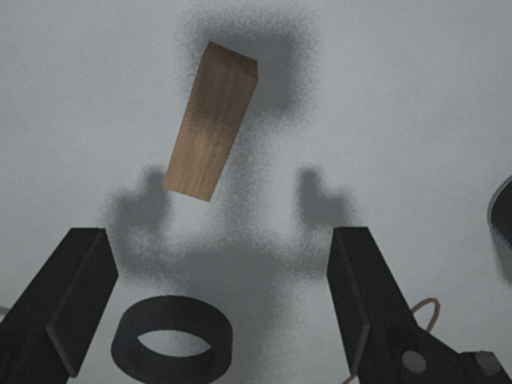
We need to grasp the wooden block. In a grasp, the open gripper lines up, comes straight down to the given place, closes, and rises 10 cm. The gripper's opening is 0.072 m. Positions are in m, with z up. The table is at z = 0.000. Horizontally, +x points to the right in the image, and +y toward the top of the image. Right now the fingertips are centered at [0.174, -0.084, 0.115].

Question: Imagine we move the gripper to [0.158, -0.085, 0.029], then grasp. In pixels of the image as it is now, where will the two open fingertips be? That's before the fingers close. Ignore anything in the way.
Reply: [136, 142] and [270, 142]

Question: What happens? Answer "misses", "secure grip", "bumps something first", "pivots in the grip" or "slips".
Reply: secure grip

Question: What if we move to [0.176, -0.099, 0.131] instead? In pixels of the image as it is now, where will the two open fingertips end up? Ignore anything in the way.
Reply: [114, 322] and [338, 321]

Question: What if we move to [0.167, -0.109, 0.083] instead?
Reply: [132, 243] and [293, 242]

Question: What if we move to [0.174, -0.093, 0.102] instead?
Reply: [130, 245] and [319, 244]

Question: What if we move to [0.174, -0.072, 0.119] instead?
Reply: [101, 233] and [335, 232]
